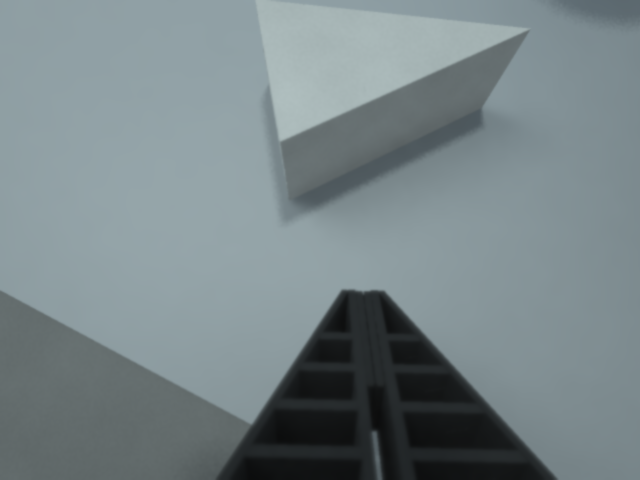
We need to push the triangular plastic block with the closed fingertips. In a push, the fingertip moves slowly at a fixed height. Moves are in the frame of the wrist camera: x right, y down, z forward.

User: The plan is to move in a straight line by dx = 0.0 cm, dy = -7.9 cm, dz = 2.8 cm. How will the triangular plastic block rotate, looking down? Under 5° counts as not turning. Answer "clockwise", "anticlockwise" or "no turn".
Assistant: clockwise
